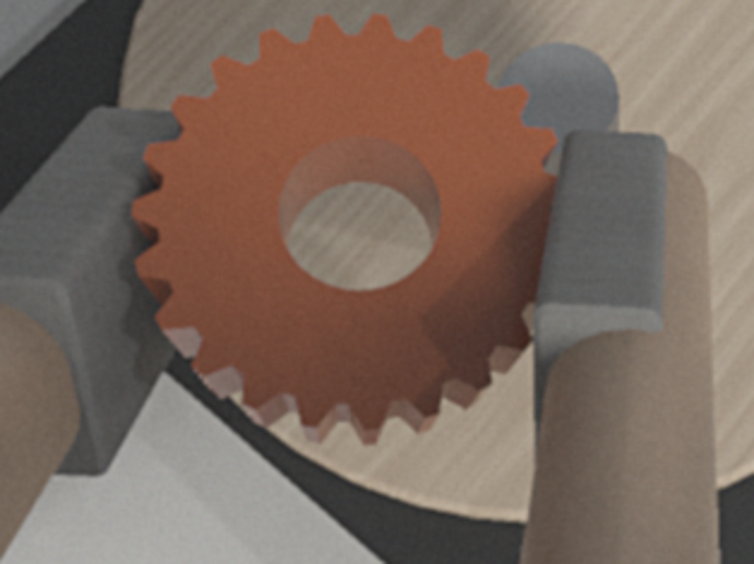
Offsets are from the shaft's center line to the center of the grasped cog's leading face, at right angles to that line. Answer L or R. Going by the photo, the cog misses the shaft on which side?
L
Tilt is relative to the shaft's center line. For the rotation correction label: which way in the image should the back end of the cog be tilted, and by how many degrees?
Left, 9°
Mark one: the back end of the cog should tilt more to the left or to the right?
left
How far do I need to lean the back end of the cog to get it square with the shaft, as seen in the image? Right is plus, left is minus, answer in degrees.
-9°
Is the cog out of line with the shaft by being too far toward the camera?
Yes
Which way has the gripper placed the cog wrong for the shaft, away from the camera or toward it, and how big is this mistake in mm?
Toward the camera, 11 mm.
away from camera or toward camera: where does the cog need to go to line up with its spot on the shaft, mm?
away from camera, 11 mm
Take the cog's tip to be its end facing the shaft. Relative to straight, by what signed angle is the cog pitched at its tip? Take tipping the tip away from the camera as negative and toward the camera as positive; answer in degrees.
-8°
